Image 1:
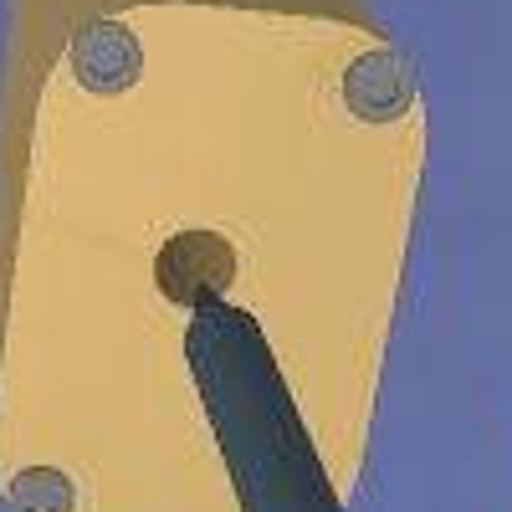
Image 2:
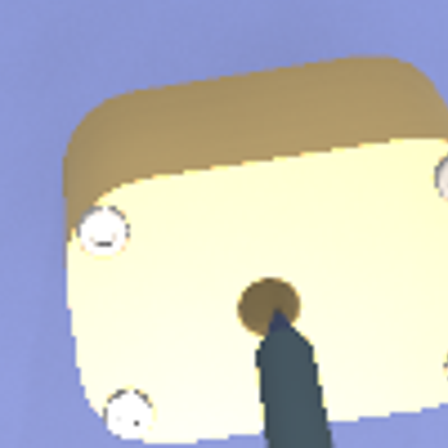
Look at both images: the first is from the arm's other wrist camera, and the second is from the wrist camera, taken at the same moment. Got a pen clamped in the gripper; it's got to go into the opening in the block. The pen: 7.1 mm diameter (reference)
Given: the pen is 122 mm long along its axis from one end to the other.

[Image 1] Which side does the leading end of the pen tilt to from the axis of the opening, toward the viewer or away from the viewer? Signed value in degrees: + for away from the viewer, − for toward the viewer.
2.0
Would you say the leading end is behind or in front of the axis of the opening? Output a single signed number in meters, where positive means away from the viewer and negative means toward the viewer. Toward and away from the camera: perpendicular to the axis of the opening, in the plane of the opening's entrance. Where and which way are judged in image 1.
0.0009
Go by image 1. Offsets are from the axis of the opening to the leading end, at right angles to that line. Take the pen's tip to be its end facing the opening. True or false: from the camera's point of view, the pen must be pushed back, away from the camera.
False
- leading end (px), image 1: (200, 286)
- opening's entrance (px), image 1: (196, 269)
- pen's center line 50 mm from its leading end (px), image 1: (282, 488)
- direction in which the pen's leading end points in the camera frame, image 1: [-0.02, -0.41, 0.91]
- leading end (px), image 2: (277, 310)
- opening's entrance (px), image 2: (268, 307)
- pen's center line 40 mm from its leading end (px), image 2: (298, 439)
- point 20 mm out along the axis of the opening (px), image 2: (285, 367)
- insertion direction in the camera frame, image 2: [0.04, -0.47, 0.88]
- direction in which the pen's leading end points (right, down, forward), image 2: [0.08, -0.47, 0.88]
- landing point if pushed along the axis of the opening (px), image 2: (275, 304)
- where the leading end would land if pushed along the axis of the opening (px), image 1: (197, 278)
